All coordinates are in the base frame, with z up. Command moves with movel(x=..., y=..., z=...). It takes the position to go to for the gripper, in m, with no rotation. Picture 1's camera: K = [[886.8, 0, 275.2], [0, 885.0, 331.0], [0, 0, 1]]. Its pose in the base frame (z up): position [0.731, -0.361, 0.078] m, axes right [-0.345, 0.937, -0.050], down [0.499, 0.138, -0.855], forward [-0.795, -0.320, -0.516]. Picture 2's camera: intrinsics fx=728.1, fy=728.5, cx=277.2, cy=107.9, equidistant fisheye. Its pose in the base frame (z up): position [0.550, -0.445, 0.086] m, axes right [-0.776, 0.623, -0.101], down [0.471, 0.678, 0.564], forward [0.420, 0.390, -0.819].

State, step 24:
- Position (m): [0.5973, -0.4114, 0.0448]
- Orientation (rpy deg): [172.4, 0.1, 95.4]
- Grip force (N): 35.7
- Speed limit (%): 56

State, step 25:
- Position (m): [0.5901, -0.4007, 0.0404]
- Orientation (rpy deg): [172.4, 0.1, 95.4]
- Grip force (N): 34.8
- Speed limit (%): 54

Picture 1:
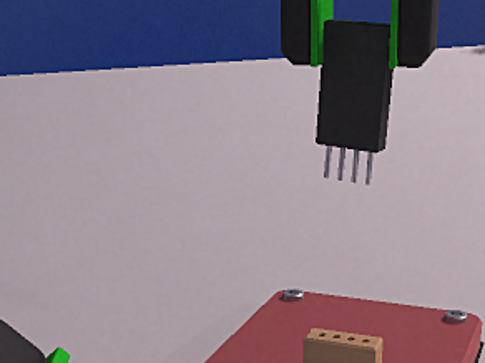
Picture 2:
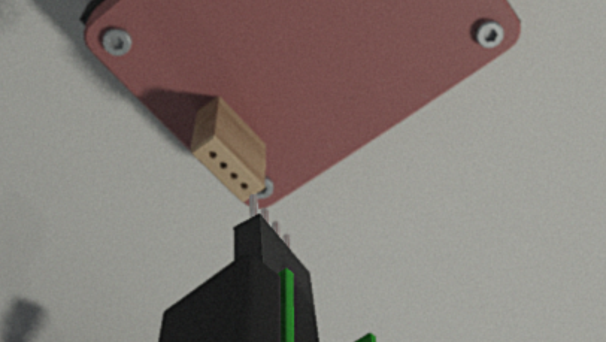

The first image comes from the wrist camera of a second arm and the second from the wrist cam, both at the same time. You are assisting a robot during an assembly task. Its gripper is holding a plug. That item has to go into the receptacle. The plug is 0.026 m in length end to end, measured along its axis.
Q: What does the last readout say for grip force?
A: 34.8 N
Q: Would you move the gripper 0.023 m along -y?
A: movel(x=0.5901, y=-0.4237, z=0.0404)
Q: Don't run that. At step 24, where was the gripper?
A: [0.5973, -0.4114, 0.0448]
